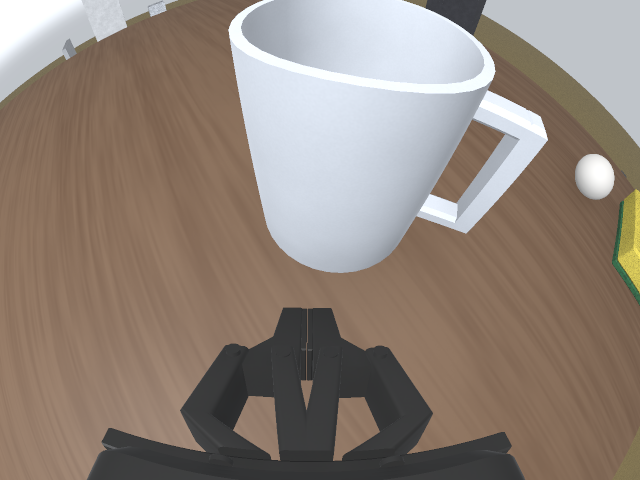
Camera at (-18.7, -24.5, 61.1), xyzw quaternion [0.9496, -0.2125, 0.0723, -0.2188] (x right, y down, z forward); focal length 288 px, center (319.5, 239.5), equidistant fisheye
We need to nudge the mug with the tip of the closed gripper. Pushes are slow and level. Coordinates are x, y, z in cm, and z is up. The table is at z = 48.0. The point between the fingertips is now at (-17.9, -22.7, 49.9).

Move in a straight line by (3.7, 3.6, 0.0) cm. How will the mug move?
It slides along with almost no turn.

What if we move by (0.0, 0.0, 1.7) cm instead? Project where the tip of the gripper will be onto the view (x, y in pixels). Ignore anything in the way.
(307, 315)

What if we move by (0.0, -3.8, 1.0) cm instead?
(354, 413)

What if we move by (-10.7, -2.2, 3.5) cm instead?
(53, 460)
